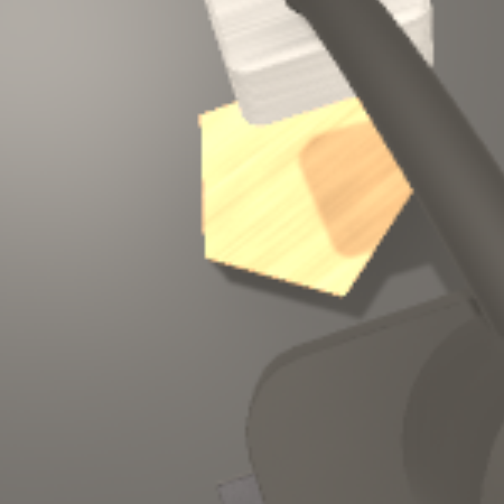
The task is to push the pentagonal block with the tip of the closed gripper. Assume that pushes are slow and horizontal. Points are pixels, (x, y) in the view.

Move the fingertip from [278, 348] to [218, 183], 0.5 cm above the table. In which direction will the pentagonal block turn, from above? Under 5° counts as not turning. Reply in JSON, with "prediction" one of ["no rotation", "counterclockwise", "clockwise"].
{"prediction": "clockwise"}
